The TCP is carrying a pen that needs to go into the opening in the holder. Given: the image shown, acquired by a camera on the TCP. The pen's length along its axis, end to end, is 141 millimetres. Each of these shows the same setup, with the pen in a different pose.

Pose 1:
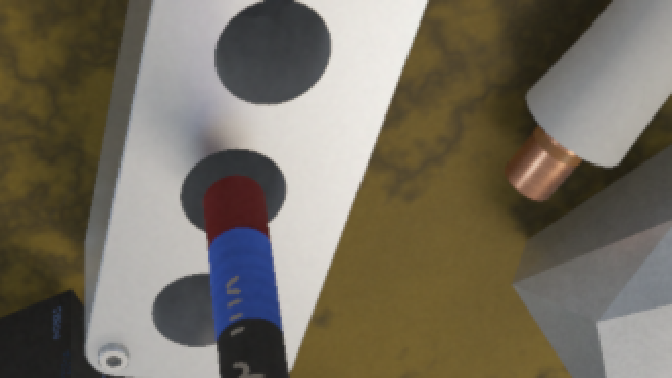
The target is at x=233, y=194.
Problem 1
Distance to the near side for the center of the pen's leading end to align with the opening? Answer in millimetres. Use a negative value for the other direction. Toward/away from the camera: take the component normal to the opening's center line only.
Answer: 0
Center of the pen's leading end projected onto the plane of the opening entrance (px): x=233, y=194

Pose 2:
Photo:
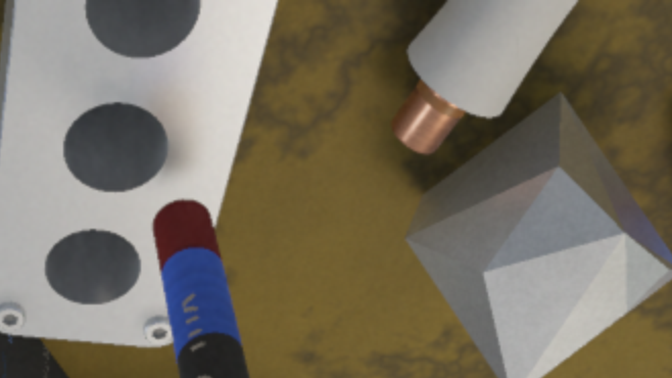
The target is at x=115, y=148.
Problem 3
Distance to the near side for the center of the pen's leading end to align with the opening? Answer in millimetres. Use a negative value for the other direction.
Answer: 9
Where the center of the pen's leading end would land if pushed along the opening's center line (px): x=177, y=187

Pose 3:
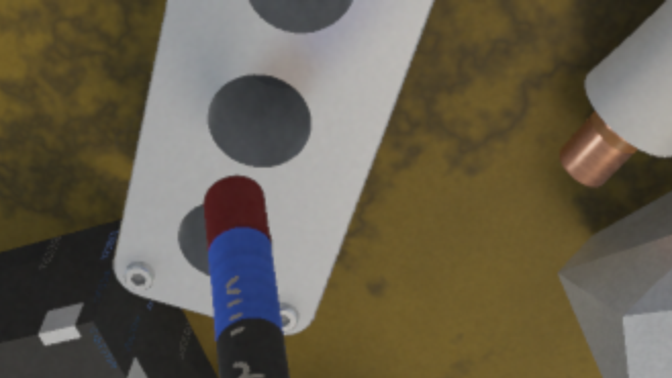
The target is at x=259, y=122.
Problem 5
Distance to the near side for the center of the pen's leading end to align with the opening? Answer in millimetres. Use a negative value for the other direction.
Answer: 5
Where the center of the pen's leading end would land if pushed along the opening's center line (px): x=248, y=149

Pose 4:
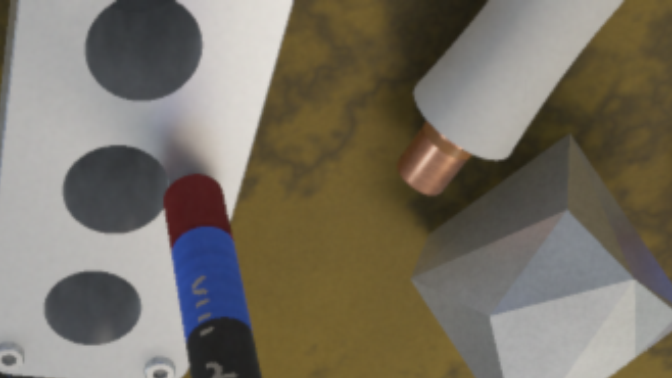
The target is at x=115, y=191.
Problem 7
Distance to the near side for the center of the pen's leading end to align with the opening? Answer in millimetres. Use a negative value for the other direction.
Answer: 2
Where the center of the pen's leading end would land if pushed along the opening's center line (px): x=192, y=194

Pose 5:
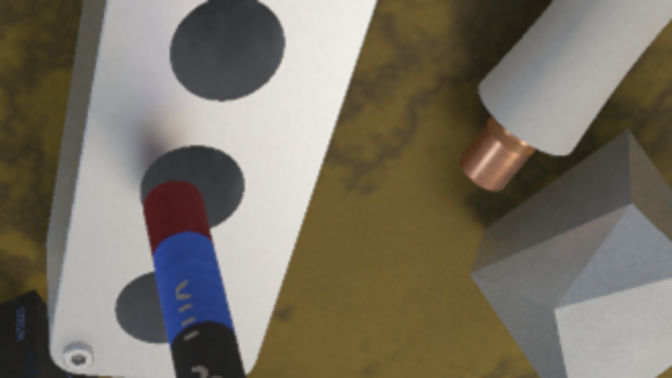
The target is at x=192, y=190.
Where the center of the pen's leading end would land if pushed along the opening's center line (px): x=170, y=191

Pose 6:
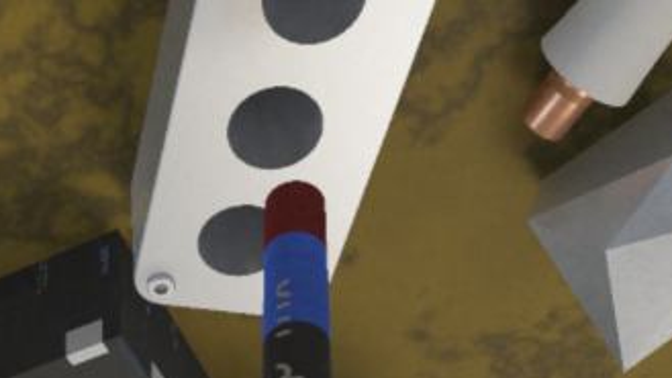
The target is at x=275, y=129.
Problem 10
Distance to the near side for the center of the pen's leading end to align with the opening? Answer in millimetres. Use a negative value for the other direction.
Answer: -5
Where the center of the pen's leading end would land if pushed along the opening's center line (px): x=279, y=102
